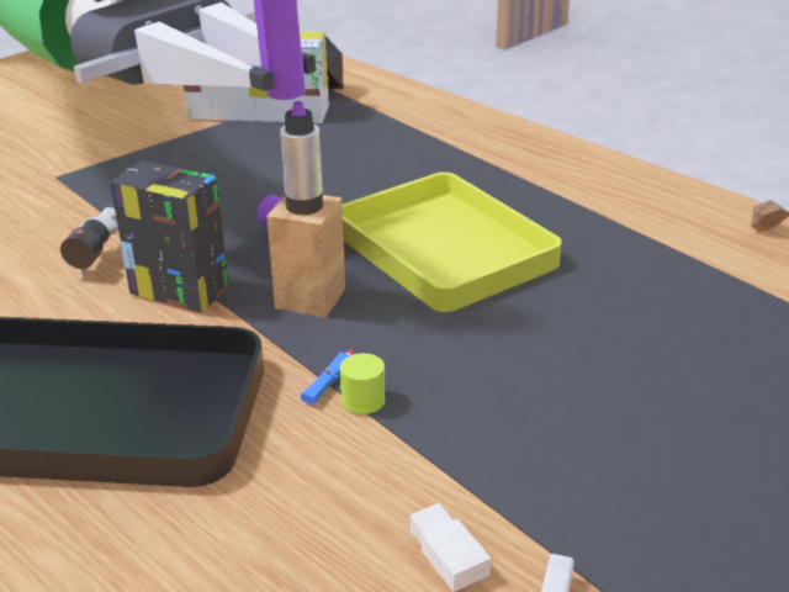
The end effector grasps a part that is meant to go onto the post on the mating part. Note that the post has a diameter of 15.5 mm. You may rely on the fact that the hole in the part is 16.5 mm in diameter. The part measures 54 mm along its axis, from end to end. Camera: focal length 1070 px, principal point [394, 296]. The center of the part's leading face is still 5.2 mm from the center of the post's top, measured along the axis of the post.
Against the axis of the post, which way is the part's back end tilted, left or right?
Left

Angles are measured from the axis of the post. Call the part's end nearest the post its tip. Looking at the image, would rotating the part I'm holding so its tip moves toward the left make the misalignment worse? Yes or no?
No

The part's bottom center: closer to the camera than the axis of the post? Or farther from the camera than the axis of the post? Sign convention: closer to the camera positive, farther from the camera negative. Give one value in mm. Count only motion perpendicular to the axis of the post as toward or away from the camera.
-2

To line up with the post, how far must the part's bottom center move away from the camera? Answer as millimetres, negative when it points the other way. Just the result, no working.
-2
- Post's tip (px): [297, 102]
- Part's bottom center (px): [286, 92]
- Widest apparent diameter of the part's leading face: 38 px
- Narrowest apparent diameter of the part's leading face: 16 px
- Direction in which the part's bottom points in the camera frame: [0.04, 0.82, 0.58]
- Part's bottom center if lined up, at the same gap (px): [297, 93]
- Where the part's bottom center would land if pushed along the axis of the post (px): [287, 101]
